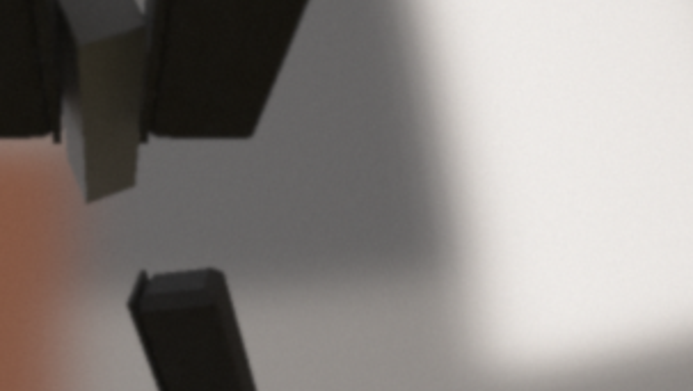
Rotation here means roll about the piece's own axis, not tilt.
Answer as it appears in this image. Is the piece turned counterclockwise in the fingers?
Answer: Yes
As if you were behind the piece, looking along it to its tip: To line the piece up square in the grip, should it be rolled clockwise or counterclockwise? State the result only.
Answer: Clockwise
